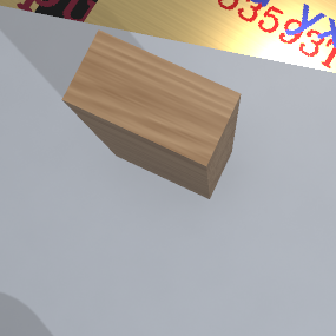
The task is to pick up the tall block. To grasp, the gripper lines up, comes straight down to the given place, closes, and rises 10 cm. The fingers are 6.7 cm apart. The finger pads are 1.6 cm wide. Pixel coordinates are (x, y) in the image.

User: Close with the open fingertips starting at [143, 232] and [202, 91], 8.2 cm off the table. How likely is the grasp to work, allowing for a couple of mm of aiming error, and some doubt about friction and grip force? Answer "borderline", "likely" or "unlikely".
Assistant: likely
